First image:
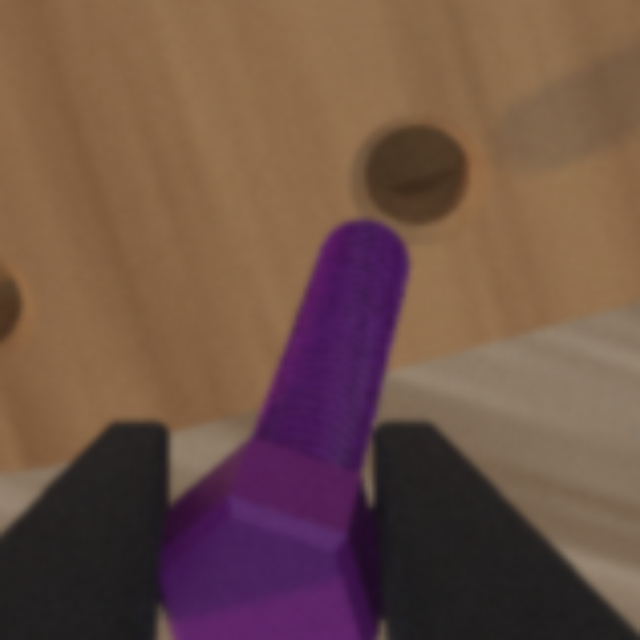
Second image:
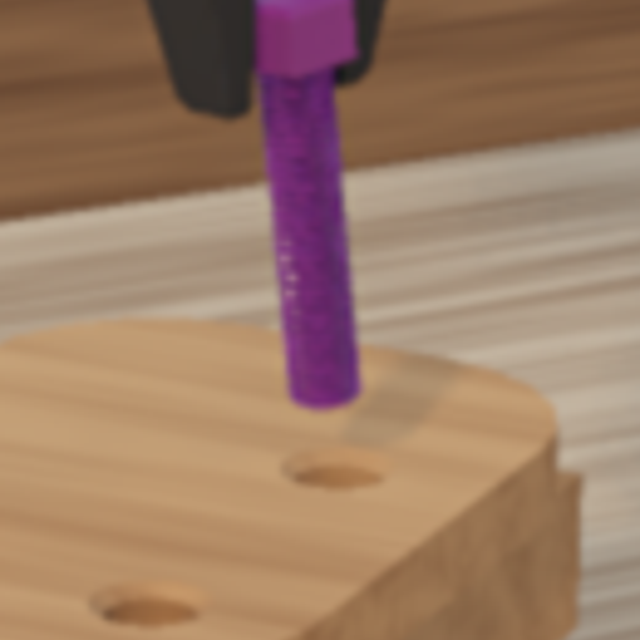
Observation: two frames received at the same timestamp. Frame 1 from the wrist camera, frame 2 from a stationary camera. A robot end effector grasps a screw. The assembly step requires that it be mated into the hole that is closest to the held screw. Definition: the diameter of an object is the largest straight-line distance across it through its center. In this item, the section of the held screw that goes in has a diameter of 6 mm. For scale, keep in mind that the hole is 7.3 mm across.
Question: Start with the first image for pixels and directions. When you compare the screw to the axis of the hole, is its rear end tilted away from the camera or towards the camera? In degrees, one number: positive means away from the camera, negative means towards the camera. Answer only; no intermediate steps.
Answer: 1
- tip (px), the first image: (365, 259)

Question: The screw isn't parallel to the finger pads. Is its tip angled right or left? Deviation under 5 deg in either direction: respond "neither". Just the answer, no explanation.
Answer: right
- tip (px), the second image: (325, 393)
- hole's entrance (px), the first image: (419, 181)
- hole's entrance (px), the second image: (338, 468)

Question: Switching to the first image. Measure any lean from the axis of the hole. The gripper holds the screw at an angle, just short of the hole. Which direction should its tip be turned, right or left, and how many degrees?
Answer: Left, 11 degrees

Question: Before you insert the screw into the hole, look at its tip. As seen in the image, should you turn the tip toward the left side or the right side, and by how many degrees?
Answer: The left side, 11 degrees
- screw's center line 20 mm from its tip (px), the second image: (304, 166)
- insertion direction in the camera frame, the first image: [0.00, -0.18, 0.98]
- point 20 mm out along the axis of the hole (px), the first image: (448, 305)
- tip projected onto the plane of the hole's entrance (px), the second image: (325, 488)
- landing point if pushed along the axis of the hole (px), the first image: (359, 213)
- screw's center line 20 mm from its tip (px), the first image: (315, 425)

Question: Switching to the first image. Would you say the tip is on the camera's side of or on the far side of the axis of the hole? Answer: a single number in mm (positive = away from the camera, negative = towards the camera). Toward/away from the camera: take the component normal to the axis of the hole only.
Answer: 1.5
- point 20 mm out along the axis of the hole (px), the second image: (339, 230)

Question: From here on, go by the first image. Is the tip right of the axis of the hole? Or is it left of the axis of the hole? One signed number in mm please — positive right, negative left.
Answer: -4.4
